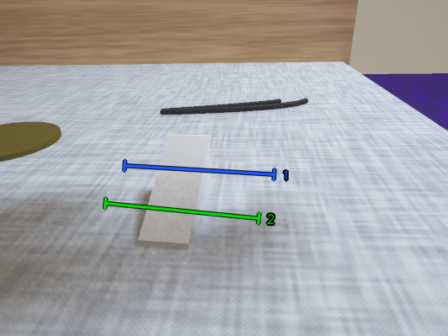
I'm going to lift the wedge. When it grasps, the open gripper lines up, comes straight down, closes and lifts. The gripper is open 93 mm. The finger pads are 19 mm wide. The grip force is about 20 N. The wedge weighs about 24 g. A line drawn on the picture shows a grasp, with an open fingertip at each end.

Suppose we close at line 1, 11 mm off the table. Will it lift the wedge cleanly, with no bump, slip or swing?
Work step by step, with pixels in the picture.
Open fingertips: (124, 165) and (274, 174)
Way in: clear.
The fingers overlap it by 22 mm from their tips.
Width at the pads: 23 mm
Once gripped, the pads press on it head-on.
Weight: about 24 g
Center of mass: (182, 185), 19 mm horizontally from the middle of where it's gripped
The pads can hold that.
Answer: Yes
